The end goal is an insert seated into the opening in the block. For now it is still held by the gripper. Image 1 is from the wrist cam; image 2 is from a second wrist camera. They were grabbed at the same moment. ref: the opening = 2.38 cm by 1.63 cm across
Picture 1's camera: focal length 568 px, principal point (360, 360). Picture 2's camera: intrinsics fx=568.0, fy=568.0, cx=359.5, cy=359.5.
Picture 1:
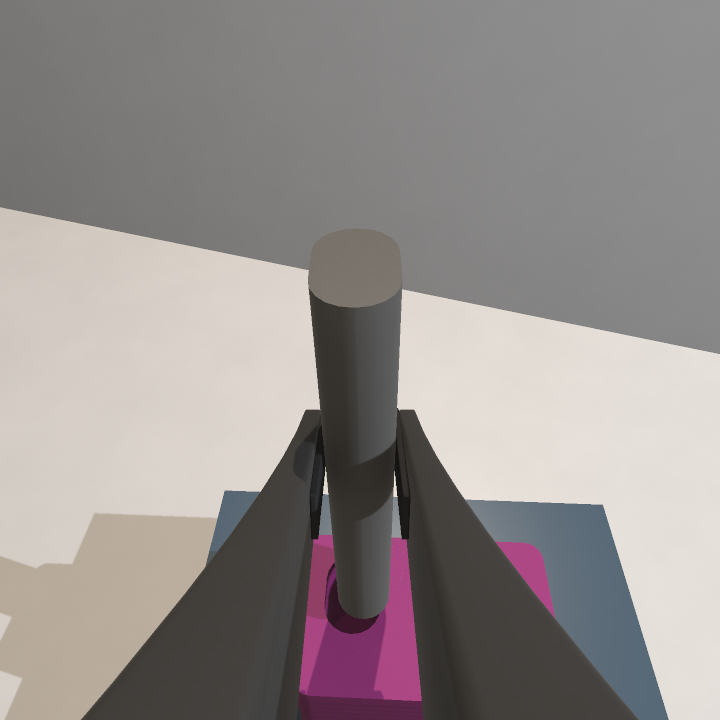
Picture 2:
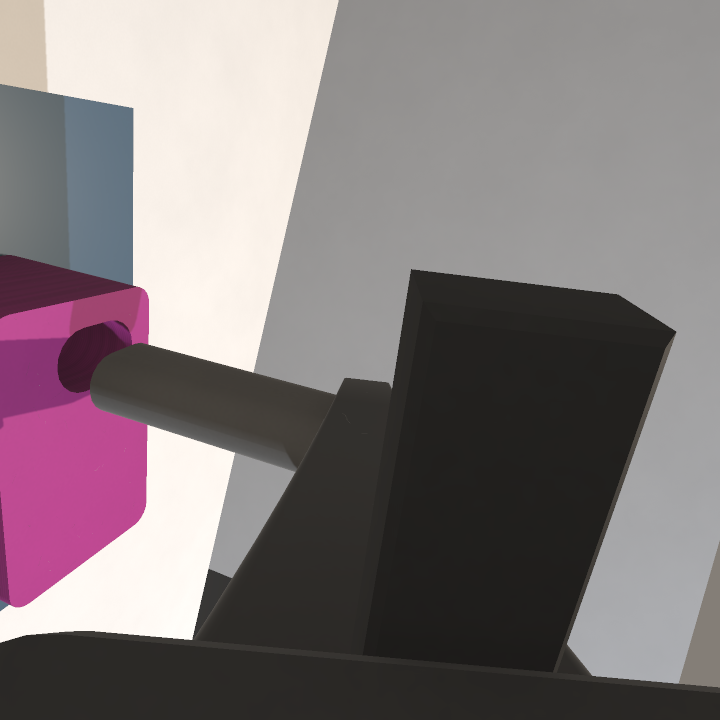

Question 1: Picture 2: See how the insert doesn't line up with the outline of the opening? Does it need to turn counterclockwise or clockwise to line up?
clockwise
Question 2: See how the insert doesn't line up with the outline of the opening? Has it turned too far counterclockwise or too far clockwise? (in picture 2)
counterclockwise
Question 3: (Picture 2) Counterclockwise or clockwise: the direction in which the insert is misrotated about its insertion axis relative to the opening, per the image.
counterclockwise
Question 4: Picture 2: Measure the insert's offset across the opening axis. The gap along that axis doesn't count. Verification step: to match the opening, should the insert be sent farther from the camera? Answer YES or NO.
NO
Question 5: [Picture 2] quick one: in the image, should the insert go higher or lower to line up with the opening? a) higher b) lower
a
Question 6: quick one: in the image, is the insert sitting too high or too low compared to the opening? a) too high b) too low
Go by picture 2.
b
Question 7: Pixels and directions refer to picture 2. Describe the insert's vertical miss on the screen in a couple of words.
Too far down
